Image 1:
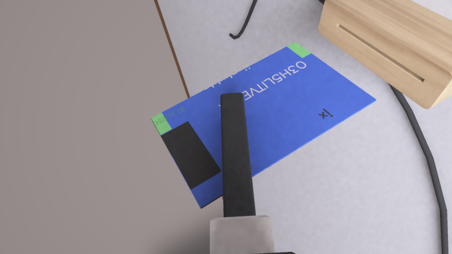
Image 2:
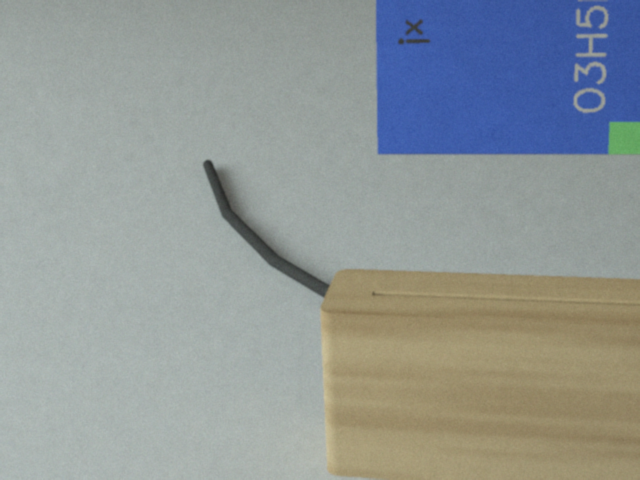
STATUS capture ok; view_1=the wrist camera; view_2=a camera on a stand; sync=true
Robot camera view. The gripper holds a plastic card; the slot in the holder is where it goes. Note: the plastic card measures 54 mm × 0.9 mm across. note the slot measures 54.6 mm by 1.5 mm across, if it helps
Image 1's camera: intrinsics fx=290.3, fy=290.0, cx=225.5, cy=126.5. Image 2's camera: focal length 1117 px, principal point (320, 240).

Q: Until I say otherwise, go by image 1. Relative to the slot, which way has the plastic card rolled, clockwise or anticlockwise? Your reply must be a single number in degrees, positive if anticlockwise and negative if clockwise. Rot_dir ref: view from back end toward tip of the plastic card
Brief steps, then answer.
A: Across its tip, its midline runs from (297, 43) to (373, 98)
Matched to the slot, that would run from (297, 41) to (373, 100)
So it's rolled about 3° anticlockwise
=> 3
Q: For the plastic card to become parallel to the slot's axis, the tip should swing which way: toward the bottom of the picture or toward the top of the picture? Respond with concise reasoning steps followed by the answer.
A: Tip at (331, 67)
50 mm back along its center line: (244, 117)
If it were straight, that would be at (243, 108)
The difference has a component of 8.7 px toward the bottom of the picture
At about 2.27 px/mm, that's 8.7 / 2.27 = 3.8 mm
Its back end leans asin(3.8 / 50) = 4° that way, so its tip points toward the top of the picture
=> Down
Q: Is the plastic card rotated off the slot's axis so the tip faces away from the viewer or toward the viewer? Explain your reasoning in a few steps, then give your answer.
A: If it were straight, the plastic card would be seen about 51° from end-on
It's seen about 56° from end-on
Its back end leans 56 - 51 = 5° away from the viewer, so its tip points toward the viewer
=> Toward
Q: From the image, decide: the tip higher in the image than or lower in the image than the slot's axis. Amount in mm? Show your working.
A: Tip at (331, 67), slot at (375, 50)
Gap along the axis ≈ 28.7 mm
Pushed straight in, it lands at (374, 48)
Its miss has a component of 2.3 px toward the top of the picture
Scale that way ≈ 1.96 px/mm
Offset = 2.3 / 1.96 = 1.2 mm
=> Higher, 1.2 mm
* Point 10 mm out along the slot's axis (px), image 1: (361, 56)
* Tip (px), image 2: (526, 154)
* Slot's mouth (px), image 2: (516, 298)
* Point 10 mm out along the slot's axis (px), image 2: (518, 249)
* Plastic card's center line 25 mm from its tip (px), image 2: (530, 13)
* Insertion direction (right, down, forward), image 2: [0.04, 0.93, 0.35]
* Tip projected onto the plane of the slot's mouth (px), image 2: (523, 299)
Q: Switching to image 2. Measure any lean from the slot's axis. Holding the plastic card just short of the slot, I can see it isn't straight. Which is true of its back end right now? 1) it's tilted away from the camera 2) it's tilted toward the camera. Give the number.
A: 1
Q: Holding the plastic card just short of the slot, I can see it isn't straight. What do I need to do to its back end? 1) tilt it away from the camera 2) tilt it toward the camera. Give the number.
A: 2
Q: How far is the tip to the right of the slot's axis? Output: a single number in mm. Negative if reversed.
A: 1.2
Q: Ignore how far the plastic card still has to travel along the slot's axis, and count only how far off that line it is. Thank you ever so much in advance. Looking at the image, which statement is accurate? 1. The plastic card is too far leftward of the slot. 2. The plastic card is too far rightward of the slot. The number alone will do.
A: 2
